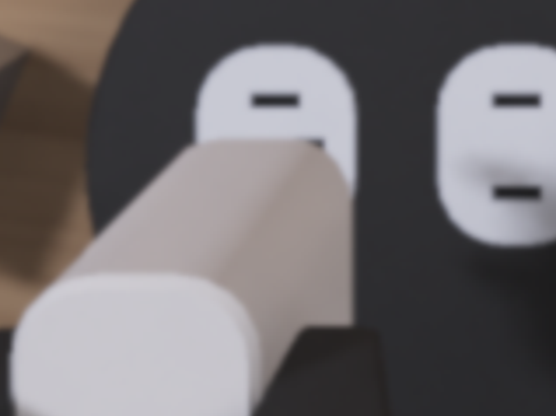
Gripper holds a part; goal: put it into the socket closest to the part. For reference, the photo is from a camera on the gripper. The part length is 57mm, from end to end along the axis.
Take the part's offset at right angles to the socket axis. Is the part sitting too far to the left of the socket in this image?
No
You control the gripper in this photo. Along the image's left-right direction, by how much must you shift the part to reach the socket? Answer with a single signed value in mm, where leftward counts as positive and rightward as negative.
+9 mm
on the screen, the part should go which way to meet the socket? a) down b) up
a
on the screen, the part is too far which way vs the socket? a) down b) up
b
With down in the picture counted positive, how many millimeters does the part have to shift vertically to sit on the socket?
2 mm
